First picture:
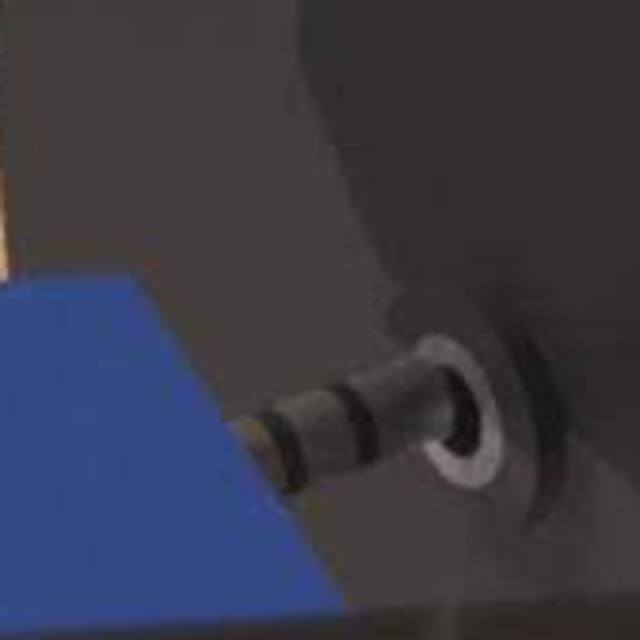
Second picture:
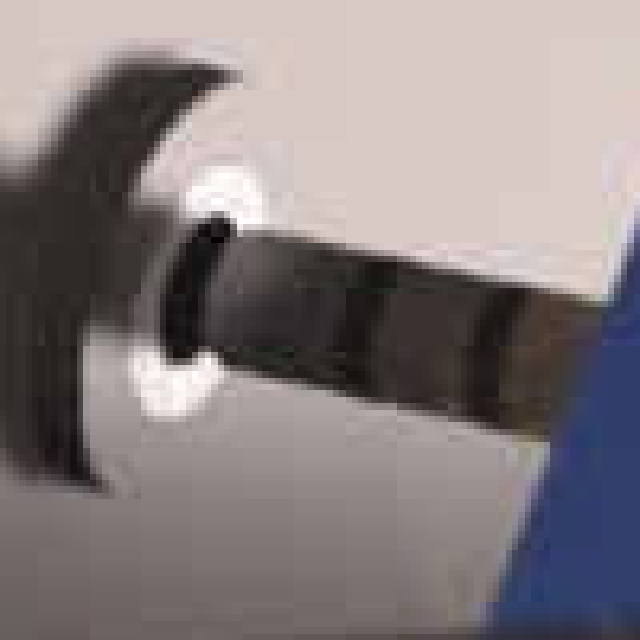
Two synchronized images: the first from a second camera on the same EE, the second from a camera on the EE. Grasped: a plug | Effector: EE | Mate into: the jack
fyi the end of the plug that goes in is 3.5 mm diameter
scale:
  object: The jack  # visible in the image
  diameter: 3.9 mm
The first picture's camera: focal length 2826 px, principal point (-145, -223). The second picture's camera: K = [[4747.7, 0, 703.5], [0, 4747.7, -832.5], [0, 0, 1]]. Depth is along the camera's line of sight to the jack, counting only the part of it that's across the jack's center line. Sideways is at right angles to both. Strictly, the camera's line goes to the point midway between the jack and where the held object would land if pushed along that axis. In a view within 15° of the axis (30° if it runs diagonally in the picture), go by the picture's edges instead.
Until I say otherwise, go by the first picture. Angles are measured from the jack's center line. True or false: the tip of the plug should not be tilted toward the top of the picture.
True
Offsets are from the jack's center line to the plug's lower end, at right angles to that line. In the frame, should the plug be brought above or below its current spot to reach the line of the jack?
Below
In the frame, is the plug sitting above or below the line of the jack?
Above
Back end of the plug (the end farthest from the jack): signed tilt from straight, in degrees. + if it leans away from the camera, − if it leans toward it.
4°
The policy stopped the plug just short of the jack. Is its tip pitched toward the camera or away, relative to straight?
Its tip is pitched toward the camera.
